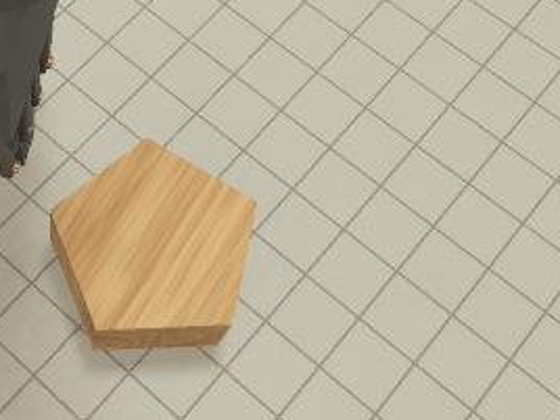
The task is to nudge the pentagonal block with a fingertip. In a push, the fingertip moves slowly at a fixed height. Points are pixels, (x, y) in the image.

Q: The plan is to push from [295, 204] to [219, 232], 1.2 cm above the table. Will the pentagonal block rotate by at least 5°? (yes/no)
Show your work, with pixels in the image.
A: In the image, it goes mostly left.
The center of mass is at [152, 252]. Projected to the push's height, it's at [150, 256].
The push's line passes through the center of mass.
Pushing left, through the center of mass, slides it with almost no turn.
Answer: no
